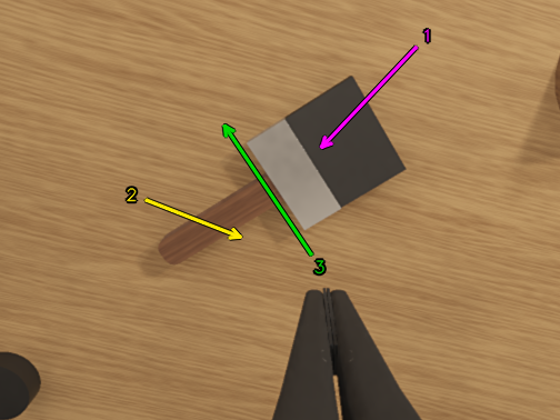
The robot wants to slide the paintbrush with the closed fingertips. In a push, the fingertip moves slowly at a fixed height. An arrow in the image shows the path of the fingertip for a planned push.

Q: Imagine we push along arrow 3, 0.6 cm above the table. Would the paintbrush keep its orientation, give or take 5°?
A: No.
